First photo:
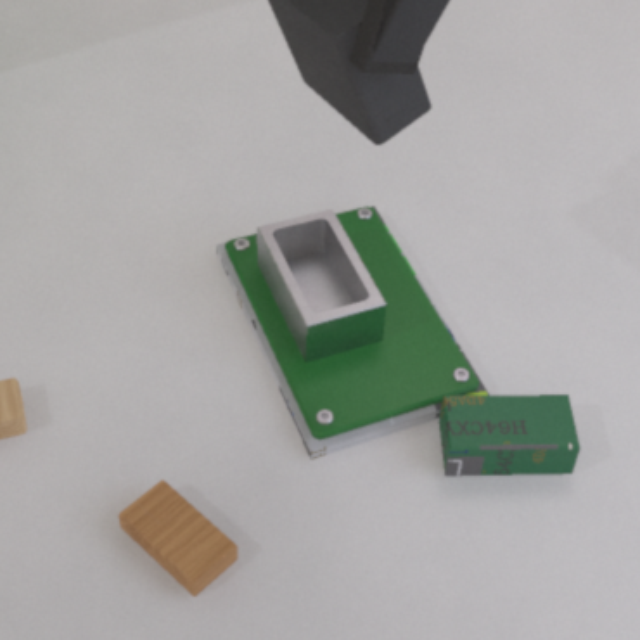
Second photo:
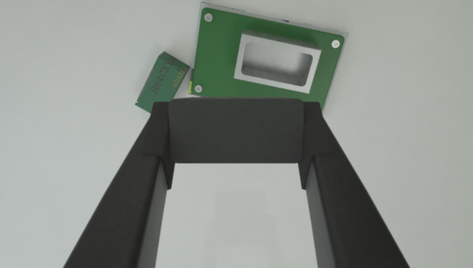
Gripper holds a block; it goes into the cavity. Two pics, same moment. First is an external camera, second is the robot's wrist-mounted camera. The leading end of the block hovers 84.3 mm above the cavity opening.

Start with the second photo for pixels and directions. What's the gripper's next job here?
Tilt the block's back end 4 degrees left and 20 degrees farther from the camera, pivoting on its leading end. Twist it 11 degrees clockwise, as seen from its back end. Move the block 17.4 mm right and 2.9 mm closer to the camera. Then push it straight in.
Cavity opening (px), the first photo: (320, 263)
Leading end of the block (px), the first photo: (365, 93)
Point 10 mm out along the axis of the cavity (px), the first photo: (320, 243)
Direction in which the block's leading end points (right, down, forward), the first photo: [0.25, 0.61, 0.75]
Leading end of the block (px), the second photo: (236, 120)
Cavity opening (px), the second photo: (276, 64)
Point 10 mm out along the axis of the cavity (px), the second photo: (276, 69)
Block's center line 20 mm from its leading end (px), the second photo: (236, 125)
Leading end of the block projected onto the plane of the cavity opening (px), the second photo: (248, 67)
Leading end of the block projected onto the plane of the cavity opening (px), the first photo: (352, 294)
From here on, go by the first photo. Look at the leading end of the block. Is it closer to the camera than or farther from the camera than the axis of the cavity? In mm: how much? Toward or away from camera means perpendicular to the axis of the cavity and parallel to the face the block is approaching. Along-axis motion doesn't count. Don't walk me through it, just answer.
13.3 mm closer
